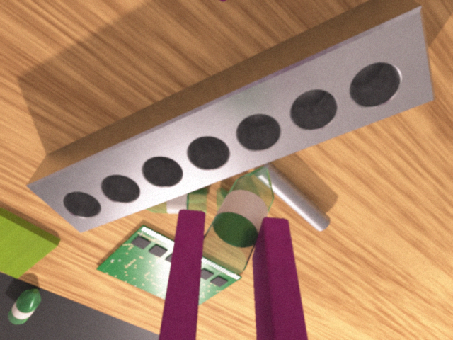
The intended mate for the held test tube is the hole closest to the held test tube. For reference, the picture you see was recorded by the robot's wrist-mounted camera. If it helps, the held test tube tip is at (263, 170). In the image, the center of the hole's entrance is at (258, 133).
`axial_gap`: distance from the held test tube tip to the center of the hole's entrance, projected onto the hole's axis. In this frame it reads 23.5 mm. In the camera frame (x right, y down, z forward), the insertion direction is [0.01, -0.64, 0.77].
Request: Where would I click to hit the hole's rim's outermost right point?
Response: (280, 131)
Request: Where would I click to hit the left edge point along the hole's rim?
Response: (237, 136)
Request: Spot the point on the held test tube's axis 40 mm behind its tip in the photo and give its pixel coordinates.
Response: (228, 244)
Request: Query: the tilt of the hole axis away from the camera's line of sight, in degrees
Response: 34 degrees
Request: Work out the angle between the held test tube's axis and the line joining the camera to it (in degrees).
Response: 39 degrees
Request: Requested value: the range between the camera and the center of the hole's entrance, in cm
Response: 15.9 cm
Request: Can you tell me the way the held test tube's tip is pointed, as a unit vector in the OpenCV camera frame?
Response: [0.36, -0.57, 0.74]
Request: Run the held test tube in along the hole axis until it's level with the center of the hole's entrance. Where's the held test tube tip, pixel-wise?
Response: (260, 136)
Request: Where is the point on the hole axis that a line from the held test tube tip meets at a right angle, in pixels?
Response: (262, 167)
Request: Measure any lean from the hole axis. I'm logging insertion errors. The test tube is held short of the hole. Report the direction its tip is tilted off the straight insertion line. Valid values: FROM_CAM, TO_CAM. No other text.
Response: FROM_CAM
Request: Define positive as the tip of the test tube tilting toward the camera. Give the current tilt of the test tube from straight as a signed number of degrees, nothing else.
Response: -5
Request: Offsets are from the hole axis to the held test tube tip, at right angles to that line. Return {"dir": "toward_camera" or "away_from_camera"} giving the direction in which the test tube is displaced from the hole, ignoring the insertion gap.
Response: {"dir": "away_from_camera"}
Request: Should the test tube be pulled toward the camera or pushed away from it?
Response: pulled
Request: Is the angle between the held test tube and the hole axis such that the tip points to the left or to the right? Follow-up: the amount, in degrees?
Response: Right, 20 degrees
